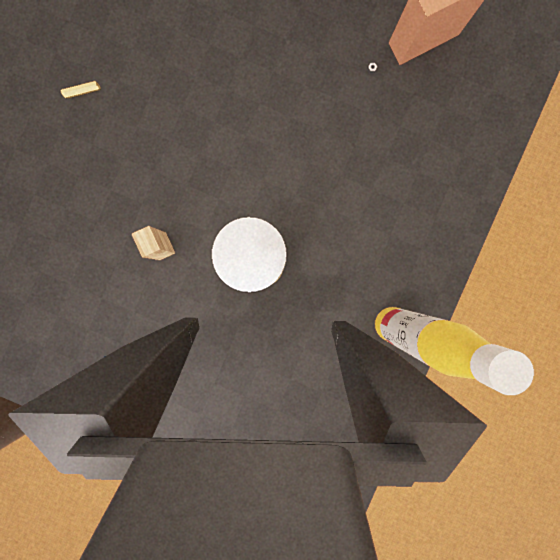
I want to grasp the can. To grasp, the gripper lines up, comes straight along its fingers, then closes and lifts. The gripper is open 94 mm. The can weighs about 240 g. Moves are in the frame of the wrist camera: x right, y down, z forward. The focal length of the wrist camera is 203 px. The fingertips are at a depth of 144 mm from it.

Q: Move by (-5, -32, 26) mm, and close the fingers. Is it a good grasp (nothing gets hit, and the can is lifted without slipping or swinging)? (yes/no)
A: no

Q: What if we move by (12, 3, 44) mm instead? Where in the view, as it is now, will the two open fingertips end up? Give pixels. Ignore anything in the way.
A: (231, 316) and (333, 318)

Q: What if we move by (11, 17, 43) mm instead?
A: (229, 332) and (332, 334)

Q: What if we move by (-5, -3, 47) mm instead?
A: (213, 309) and (313, 312)

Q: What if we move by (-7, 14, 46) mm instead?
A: (210, 327) and (311, 329)

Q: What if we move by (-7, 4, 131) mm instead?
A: (232, 305) and (301, 307)

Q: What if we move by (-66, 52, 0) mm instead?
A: (105, 397) and (238, 400)

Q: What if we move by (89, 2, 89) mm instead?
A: (307, 308) and (390, 310)

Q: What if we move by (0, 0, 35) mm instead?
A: (214, 314) and (321, 317)
